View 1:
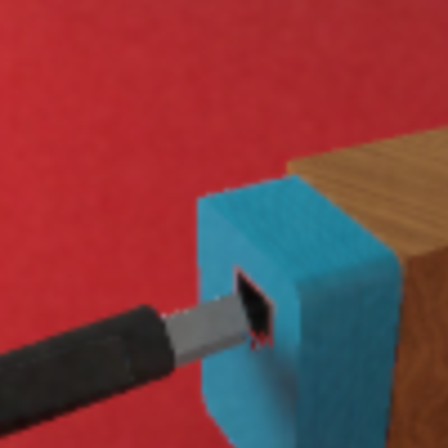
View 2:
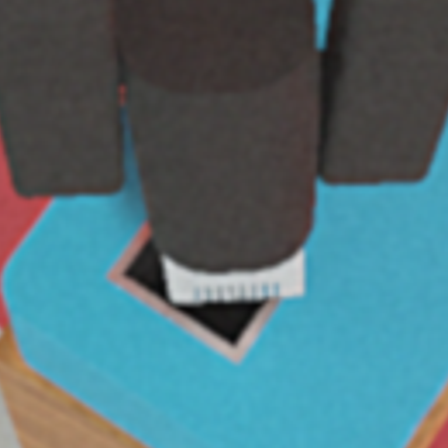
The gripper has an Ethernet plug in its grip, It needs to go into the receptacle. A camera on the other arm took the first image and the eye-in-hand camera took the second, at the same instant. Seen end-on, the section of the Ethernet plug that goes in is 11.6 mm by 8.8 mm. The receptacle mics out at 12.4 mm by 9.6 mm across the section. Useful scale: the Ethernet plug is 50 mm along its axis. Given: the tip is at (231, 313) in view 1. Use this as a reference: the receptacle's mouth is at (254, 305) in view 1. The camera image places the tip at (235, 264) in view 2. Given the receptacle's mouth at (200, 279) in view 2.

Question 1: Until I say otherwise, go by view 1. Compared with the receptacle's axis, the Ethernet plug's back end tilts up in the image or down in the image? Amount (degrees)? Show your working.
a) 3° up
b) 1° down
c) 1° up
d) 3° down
Tip at (231, 313)
20 mm back along its center line: (130, 349)
If it were straight, that would be at (126, 344)
The difference has a component of 5.7 px down in the image
At about 5.91 px/mm, that's 5.7 / 5.91 = 1.0 mm
Its back end leans asin(1.0 / 20) = 3° that way, so its tip points up in the image
Final answer: d
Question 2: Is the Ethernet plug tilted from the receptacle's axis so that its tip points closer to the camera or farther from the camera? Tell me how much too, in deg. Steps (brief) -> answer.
If it were straight, the Ethernet plug would be seen about 68° from end-on
It's seen about 65° from end-on
Its back end leans 68 - 65 = 3° closer to the camera, so its tip points farther from the camera
Final answer: 3° farther
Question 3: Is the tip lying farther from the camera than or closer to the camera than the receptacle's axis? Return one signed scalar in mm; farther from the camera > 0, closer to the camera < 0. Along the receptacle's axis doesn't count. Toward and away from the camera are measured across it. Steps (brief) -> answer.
View 1: tip at (231, 313), receptacle at (254, 305)
View 2: tip at (235, 264), receptacle at (200, 279)
Let g be the gap along the axis, d the offset away from view 1's camera, and s the offset downward in view 1
s ≈ 0.2 mm
In view 1 it looks 4.2 mm out along the axis: 0.92 g + 0.39 d = 4.2
In view 2 it looks 3.1 mm across the axis (right is positive): 1.0 d - 0.09 s = 3.1
Solving: g = 3.2 mm, d = 3.1 mm
Final answer: +3.1
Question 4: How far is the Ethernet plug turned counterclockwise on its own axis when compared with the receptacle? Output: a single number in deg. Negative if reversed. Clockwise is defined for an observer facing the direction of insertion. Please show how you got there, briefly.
Across its tip, its midline runs from (223, 289) to (239, 337)
Matched to the receptacle, that would run from (231, 292) to (232, 333)
So it's rolled about 37° counterclockwise
Final answer: +37
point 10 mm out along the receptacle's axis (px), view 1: (202, 320)
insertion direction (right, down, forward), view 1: [0.89, -0.28, 0.35]
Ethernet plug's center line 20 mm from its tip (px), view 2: (228, 179)
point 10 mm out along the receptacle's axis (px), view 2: (201, 245)
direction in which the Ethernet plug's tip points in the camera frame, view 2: [0.05, 0.33, 0.94]
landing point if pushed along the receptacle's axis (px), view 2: (234, 275)
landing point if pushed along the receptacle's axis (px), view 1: (248, 308)
